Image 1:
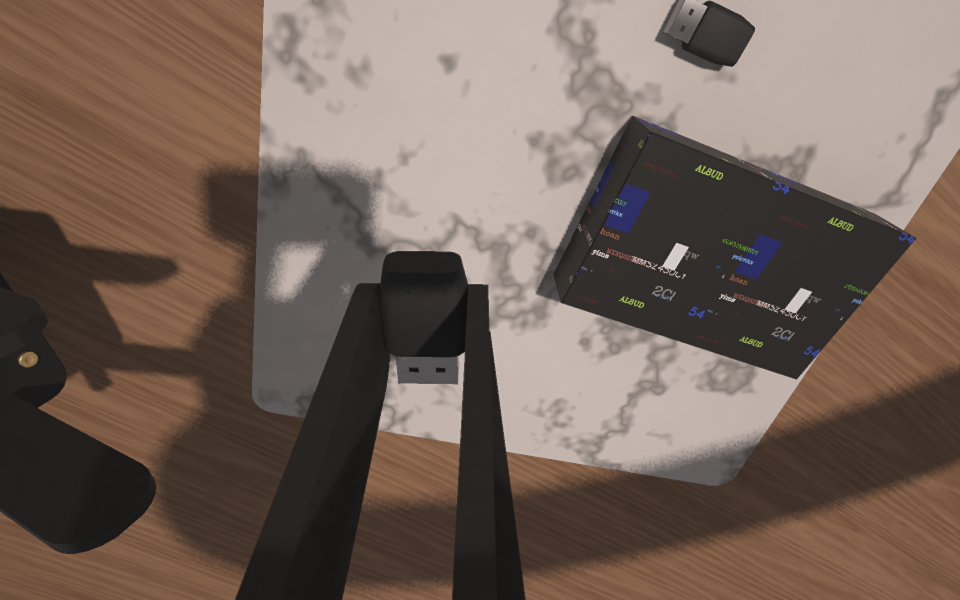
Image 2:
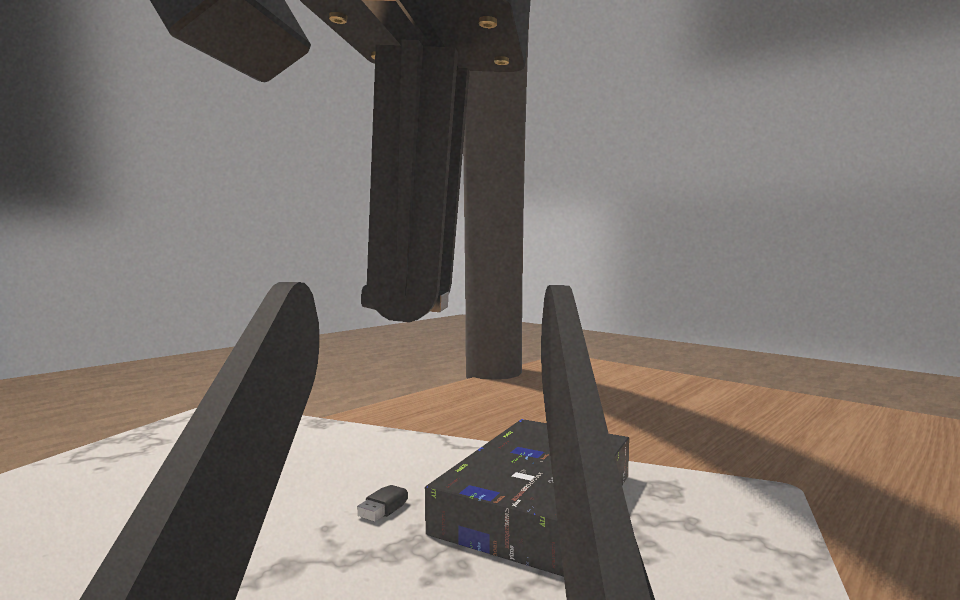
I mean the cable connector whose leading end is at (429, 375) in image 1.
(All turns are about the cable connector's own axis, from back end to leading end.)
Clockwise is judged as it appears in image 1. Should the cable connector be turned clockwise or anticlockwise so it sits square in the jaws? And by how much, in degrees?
0°

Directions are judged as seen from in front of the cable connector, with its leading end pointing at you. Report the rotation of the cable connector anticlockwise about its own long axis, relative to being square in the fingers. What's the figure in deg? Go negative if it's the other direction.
0
